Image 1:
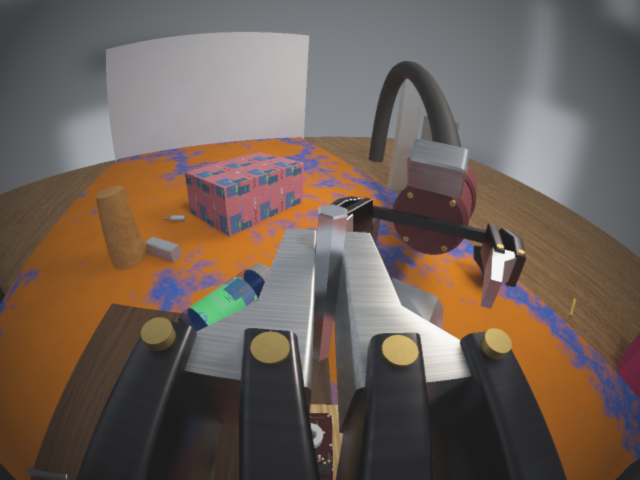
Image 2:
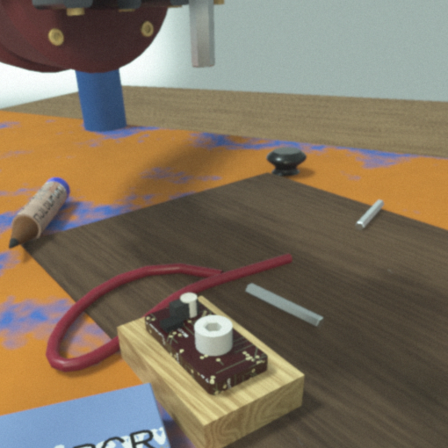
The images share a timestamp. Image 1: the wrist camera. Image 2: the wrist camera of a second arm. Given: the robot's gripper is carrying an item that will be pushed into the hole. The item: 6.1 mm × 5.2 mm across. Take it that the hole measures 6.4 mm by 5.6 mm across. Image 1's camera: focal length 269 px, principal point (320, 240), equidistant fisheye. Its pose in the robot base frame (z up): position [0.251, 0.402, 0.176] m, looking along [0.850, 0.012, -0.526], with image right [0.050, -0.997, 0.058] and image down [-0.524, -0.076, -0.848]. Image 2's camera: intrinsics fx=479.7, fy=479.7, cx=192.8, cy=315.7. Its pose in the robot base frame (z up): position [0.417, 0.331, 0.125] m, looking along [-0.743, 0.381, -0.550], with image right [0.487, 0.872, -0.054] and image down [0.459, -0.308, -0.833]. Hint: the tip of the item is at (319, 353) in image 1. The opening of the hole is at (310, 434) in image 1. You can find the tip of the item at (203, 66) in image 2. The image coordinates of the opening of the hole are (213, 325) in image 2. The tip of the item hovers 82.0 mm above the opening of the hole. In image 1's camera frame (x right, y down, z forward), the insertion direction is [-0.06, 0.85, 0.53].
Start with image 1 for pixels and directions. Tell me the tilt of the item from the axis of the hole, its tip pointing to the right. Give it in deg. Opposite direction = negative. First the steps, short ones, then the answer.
Tip at (319, 353)
30 mm back along its center line: (327, 272)
If it were straight, that would be at (327, 272)
The difference has a component of 0.1 px to the left
At about 4.74 px/mm, that's 0.1 / 4.74 = 0.0 mm
Its tail end leans asin(0.0 / 30) = 0° that way
Answer: 0

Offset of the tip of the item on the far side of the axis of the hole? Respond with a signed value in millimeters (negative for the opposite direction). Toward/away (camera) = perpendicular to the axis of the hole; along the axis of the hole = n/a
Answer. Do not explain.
0.0

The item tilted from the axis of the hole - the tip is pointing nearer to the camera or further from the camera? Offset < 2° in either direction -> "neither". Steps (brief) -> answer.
Tip at (319, 353)
30 mm back along its center line: (327, 272)
If it were straight, that would be at (327, 272)
The difference has a component of 0.2 px further from the camera
At about 2.95 px/mm, that's 0.2 / 2.95 = 0.1 mm
Its tail end leans asin(0.1 / 30) = 0° that way
Answer: neither
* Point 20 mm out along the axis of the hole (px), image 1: (311, 423)
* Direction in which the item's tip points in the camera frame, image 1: [-0.06, 0.85, 0.52]
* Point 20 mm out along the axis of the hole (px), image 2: (211, 276)
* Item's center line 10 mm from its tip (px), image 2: (201, 21)
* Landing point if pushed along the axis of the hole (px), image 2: (213, 325)
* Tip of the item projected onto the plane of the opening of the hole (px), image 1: (310, 434)
